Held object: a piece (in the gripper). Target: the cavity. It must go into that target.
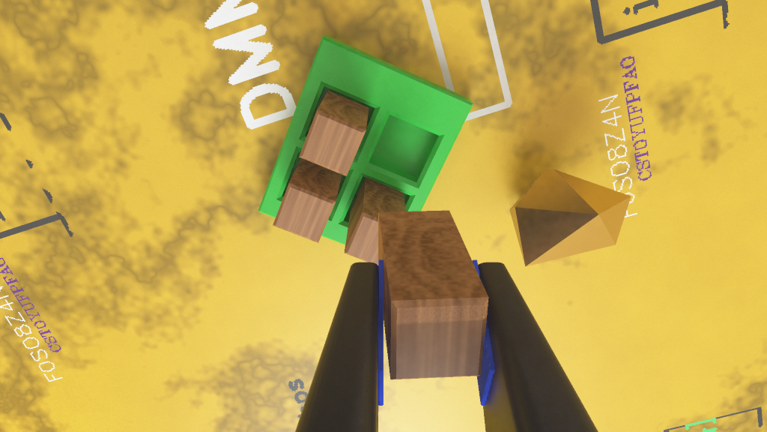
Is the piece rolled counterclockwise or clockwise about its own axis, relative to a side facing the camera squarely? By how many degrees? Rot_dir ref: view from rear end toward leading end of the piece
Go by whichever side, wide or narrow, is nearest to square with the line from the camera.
Clockwise, 14 degrees
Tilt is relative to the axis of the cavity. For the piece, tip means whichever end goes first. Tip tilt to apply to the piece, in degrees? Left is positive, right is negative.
-4°
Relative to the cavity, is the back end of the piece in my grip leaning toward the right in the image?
Yes
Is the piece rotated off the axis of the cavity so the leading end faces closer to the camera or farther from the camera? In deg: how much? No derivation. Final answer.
Closer, 2 degrees
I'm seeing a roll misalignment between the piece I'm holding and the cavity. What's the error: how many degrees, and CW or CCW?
23° CCW
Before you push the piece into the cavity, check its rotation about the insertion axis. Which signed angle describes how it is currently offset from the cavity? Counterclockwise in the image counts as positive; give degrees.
+23°
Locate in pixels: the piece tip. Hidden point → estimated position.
[412, 241]
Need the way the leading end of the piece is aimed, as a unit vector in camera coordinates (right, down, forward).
[-0.07, -0.40, 0.92]
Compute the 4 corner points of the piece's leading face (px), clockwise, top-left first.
[381, 214], [444, 212], [441, 267], [381, 269]
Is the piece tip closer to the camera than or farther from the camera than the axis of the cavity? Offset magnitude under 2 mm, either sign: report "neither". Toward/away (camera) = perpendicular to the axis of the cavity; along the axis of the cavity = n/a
neither
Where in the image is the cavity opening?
[403, 150]
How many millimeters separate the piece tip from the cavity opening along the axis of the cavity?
89.2 mm
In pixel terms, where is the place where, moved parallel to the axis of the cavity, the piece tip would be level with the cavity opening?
[401, 150]
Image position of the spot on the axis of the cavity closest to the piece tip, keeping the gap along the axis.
[415, 240]
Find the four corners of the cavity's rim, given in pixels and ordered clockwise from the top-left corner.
[389, 115], [439, 136], [416, 183], [368, 163]
